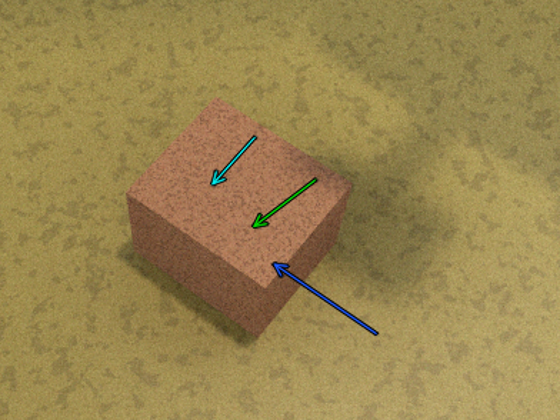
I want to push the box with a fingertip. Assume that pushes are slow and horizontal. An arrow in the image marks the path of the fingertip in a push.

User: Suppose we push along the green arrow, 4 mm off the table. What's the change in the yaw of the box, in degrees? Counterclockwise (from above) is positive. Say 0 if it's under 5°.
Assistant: 0

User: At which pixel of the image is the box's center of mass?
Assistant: [237, 218]

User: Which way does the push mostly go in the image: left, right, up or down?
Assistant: left
